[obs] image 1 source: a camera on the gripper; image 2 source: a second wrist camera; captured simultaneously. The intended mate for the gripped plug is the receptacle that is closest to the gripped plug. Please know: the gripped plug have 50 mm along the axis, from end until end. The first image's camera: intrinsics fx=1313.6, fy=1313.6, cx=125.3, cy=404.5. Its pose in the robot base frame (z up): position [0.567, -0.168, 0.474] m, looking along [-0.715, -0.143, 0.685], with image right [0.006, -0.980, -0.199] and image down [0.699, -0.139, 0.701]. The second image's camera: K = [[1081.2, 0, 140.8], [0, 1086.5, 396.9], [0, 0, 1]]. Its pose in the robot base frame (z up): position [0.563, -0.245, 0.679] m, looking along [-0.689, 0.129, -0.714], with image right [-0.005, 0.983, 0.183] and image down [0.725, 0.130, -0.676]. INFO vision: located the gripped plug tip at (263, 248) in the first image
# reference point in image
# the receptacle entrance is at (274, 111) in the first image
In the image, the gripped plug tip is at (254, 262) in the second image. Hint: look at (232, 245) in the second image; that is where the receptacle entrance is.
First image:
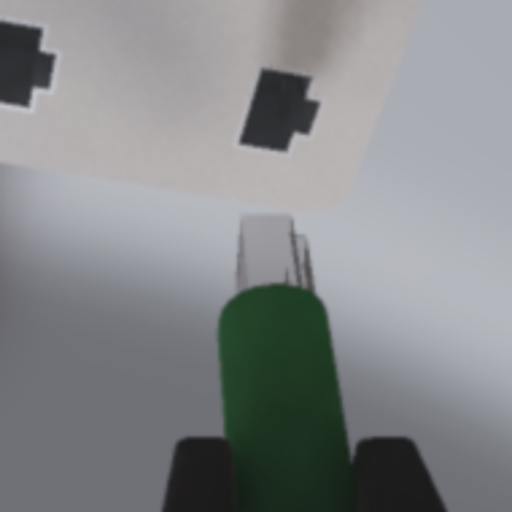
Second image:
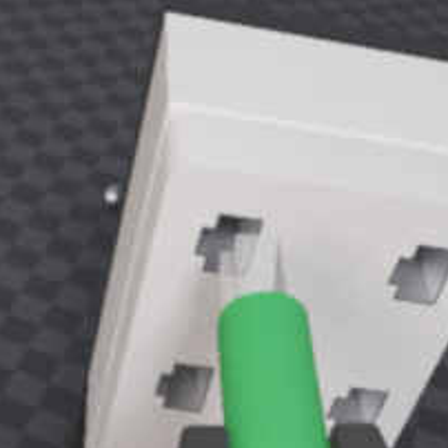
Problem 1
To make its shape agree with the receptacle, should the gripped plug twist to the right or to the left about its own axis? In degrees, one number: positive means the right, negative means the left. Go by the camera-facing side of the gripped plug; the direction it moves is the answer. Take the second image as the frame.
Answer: 12
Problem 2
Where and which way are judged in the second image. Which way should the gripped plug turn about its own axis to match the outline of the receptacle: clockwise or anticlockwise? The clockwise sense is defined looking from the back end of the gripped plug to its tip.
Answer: clockwise
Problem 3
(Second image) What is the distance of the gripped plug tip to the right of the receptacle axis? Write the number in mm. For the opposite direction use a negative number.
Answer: 3.4
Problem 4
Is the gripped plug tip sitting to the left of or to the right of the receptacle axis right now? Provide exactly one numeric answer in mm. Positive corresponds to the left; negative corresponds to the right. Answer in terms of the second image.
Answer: -3.4
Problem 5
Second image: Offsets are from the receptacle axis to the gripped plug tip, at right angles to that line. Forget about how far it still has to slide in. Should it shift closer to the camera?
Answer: No
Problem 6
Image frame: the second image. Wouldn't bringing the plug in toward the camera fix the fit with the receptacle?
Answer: No
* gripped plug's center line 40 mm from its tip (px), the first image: (289, 477)
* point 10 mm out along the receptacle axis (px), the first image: (281, 152)
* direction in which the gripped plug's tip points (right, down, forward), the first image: [0.00, -0.71, 0.70]
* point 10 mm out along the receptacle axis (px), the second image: (235, 282)
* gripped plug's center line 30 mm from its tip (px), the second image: (270, 397)
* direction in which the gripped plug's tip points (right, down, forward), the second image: [0.00, -0.71, 0.70]
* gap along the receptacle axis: 17.1 mm
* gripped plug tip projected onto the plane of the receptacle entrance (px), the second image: (247, 198)
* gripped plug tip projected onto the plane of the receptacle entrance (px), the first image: (253, 174)
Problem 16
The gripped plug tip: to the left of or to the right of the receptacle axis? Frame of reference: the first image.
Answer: left
